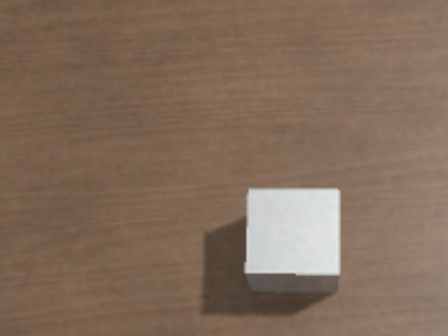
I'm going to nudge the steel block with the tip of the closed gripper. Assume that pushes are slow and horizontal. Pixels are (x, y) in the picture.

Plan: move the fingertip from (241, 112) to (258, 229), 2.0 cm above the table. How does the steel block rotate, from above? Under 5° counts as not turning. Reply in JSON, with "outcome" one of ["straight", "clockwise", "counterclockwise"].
{"outcome": "counterclockwise"}
